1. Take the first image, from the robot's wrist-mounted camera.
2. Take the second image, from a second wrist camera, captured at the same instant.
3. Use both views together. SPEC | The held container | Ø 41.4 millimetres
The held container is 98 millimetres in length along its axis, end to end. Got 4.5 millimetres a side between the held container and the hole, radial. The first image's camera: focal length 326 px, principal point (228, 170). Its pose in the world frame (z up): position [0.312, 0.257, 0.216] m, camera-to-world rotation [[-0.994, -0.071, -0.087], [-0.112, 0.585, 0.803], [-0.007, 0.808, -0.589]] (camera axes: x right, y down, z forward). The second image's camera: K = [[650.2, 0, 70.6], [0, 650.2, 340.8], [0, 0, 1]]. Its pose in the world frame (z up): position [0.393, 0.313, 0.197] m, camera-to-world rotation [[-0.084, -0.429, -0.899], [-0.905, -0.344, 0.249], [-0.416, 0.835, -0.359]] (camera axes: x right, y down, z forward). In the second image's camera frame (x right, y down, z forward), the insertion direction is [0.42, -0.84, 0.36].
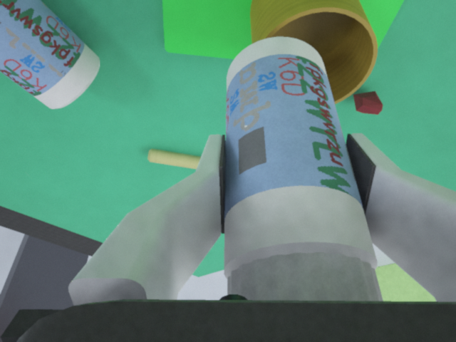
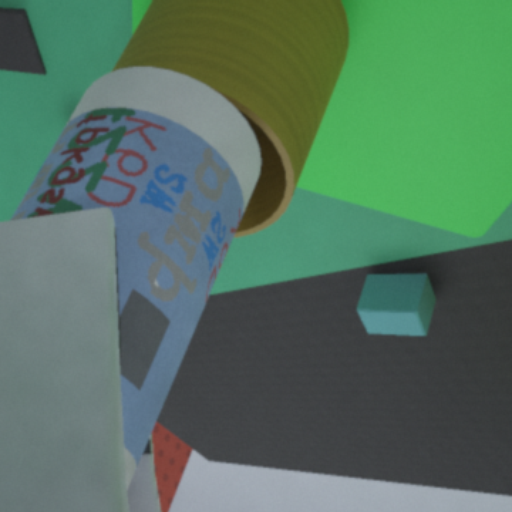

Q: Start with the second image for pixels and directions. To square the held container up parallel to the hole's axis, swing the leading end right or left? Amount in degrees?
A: 0 deg

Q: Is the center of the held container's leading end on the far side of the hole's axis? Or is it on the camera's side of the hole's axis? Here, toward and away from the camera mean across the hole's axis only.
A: Camera's side
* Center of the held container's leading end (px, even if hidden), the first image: (274, 78)
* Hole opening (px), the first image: (313, 66)
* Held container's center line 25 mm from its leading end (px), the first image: (279, 119)
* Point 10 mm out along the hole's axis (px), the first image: (317, 81)
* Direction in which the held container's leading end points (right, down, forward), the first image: [0.01, -0.81, 0.59]
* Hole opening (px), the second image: (183, 167)
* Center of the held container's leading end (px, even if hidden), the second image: (169, 140)
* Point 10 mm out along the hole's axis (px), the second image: (168, 198)
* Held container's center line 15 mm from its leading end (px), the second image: (142, 193)
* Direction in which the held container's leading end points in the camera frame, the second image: [0.42, -0.84, 0.36]
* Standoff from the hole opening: 9.2 mm
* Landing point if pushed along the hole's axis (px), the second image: (184, 110)
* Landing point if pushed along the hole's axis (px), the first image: (272, 65)
